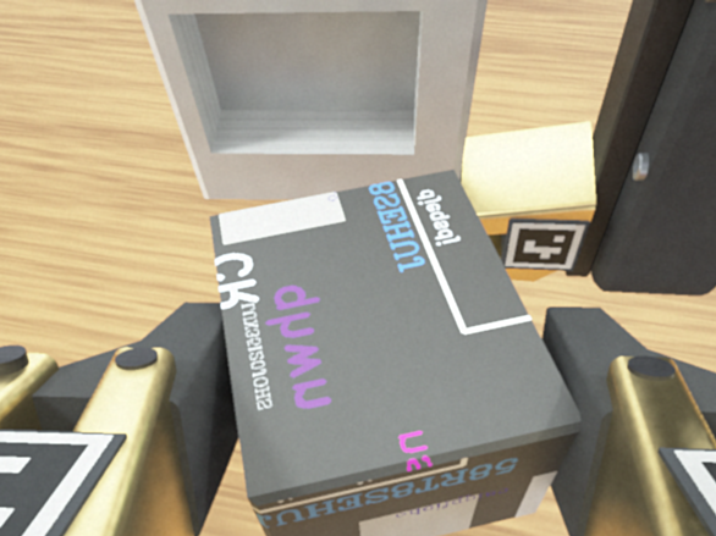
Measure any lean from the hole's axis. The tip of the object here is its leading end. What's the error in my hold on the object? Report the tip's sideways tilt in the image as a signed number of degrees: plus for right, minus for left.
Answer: -15°

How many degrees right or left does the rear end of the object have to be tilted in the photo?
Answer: 15° left.

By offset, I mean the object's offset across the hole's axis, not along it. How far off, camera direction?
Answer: 7.6 mm too far from the camera.

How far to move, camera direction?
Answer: 7.6 mm toward the camera.

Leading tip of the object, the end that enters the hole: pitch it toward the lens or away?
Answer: Toward the lens

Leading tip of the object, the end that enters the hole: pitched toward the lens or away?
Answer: Away

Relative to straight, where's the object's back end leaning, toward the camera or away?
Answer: It's leaning toward the camera.

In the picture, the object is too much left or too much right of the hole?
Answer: Too much right

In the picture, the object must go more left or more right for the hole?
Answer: More left

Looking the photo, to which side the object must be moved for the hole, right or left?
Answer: Left
